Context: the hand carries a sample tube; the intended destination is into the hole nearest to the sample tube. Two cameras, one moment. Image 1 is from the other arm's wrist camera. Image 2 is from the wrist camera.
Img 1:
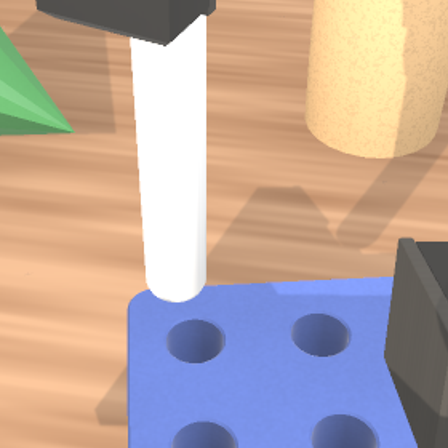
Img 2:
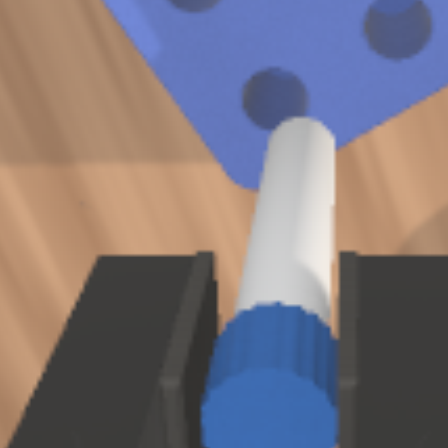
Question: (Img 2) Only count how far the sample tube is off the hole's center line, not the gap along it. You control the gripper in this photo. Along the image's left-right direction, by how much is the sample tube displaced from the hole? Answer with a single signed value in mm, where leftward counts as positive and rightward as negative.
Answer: -4.5 mm
